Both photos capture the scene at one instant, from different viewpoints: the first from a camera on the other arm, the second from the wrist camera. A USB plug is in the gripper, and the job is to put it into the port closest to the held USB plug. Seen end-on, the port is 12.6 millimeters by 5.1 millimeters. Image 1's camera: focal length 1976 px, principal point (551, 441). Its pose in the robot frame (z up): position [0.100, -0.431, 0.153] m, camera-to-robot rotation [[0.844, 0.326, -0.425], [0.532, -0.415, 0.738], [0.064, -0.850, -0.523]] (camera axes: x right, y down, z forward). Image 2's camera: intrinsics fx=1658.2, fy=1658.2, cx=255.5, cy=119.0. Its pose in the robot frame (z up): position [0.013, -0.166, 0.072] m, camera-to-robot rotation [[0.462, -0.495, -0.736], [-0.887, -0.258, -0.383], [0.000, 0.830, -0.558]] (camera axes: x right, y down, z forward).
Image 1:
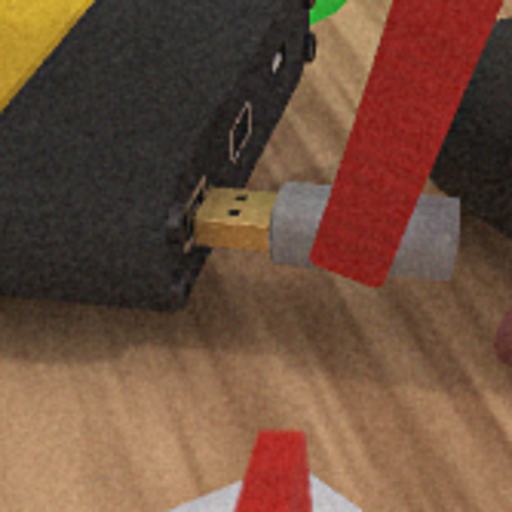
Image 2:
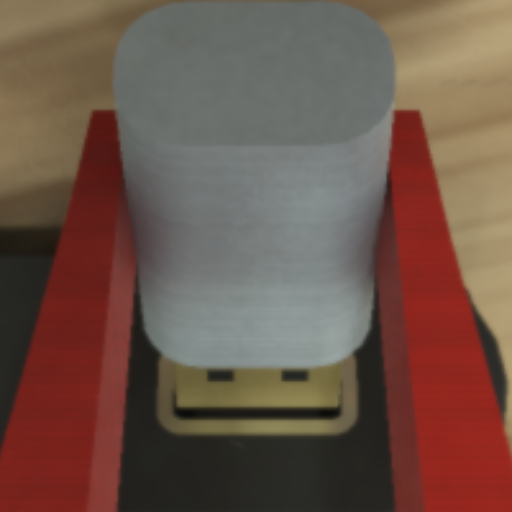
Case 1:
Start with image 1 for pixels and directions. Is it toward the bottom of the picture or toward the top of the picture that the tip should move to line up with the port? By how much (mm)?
0.1 mm up
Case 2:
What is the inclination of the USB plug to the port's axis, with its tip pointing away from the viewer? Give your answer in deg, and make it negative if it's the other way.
0
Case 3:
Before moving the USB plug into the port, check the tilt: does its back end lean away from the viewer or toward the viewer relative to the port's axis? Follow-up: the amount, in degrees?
0°
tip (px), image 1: (201, 215)
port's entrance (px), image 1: (194, 214)
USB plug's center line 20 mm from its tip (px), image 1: (329, 227)
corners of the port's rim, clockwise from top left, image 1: (203, 182), (204, 212), (185, 246), (184, 216)
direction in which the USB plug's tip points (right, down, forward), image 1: [-0.99, -0.10, 0.03]
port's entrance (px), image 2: (257, 387)
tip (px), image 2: (257, 381)
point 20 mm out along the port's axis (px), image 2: (257, 258)
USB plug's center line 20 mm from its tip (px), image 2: (256, 247)
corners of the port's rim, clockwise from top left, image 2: (174, 356), (340, 356), (342, 419), (172, 419)
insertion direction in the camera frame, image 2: [0.00, 0.56, 0.83]
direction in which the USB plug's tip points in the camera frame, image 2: [0.01, 0.56, 0.83]
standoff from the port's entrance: 1.1 mm
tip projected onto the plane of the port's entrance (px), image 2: (257, 387)
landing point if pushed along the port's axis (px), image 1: (194, 214)
